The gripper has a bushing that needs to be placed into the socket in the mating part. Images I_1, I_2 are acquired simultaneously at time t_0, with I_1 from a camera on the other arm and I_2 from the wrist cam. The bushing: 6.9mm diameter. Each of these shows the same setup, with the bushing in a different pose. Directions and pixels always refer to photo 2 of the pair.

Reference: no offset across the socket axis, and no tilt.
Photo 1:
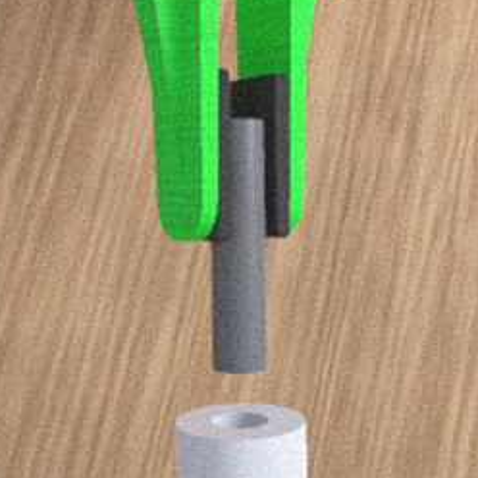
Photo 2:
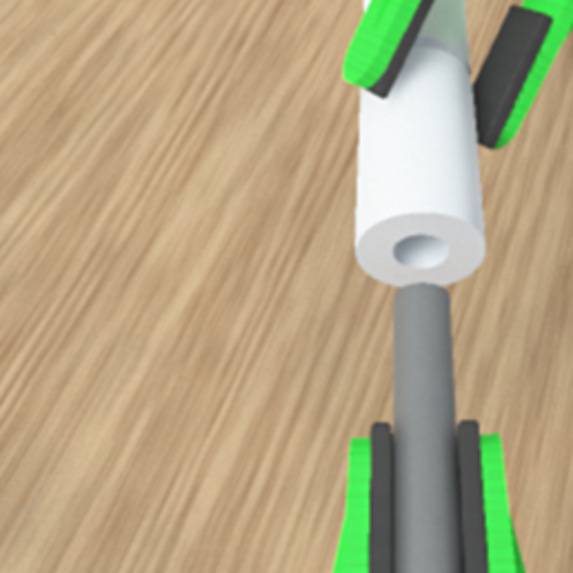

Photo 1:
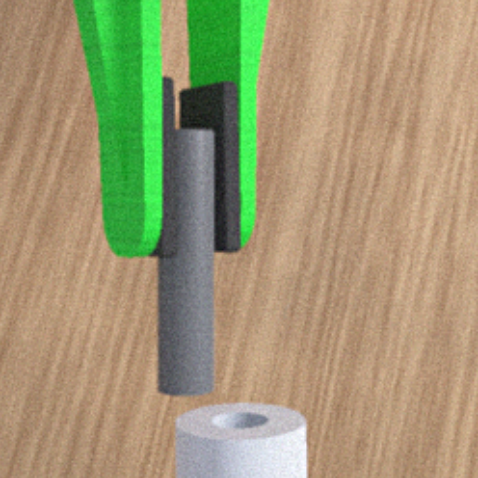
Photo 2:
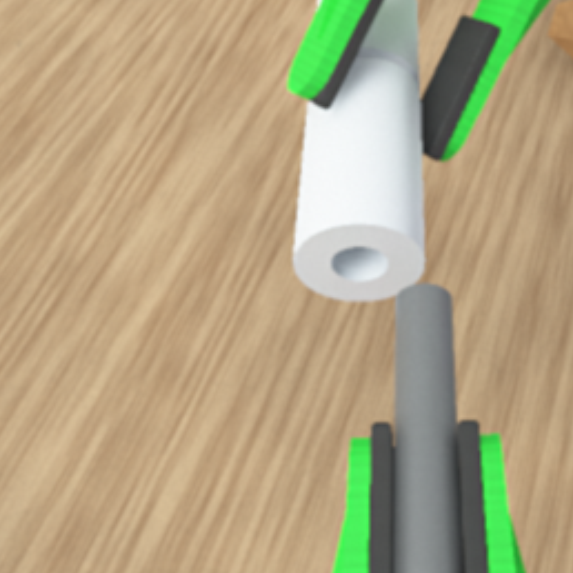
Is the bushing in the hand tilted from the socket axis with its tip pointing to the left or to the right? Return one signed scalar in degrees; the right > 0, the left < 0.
0.6
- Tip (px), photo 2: [423, 300]
